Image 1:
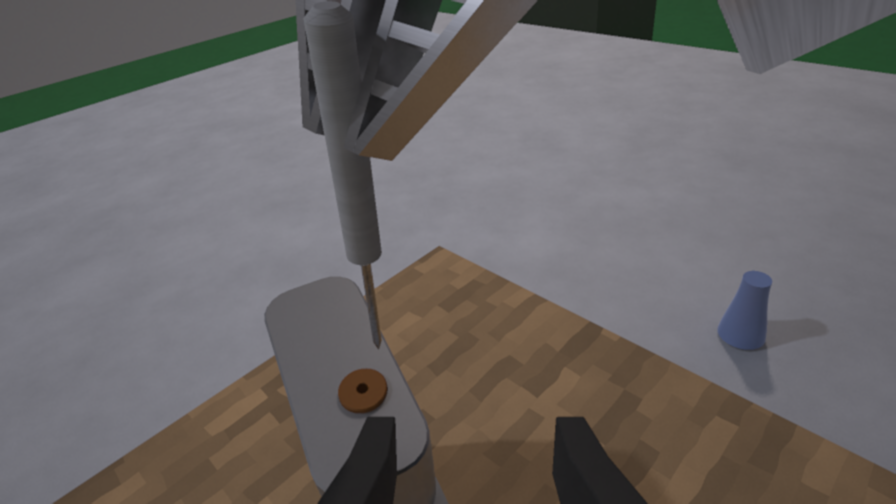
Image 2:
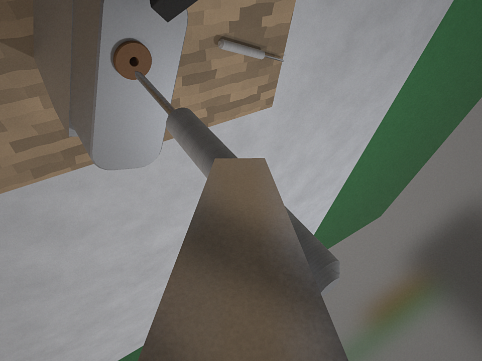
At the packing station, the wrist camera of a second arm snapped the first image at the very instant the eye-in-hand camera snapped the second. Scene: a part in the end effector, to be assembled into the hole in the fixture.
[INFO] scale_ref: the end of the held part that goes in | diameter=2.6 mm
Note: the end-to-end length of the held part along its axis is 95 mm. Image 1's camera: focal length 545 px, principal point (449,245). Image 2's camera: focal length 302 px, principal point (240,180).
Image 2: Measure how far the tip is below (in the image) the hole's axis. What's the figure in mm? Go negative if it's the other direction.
-4.6
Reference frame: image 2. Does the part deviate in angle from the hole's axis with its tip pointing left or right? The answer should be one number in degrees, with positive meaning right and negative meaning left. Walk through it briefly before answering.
Tip at (135,71)
50 mm back along its center line: (202,146)
If it were straight, that would be at (209,143)
The difference has a component of 7.3 px left
At about 3.65 px/mm, that's 7.3 / 3.65 = 2.0 mm
Its rear end leans asin(2.0 / 50) = 2° that way, so its tip points right
Answer: 2
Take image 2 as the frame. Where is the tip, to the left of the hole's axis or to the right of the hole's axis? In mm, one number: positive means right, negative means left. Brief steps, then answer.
Tip at (135,71), hole at (134,61)
Gap along the axis ≈ 18.1 mm
Pushed straight in, it lands at (117,53)
Its miss has a component of 14.2 px left
Scale that way ≈ 2.53 px/mm
Offset = 14.2 / 2.53 = 5.6 mm
Answer: -5.6
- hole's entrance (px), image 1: (362,388)
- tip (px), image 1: (378,349)
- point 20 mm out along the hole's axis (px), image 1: (352,348)
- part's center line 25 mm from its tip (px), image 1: (369,287)
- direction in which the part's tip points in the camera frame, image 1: [0.01, 0.76, 0.65]
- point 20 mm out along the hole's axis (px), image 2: (155,81)
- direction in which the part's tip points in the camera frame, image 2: [-0.55, -0.60, 0.59]
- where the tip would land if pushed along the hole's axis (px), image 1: (385,384)
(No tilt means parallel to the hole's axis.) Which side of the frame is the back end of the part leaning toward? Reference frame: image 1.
Right
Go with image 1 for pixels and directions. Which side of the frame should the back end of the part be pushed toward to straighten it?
Left
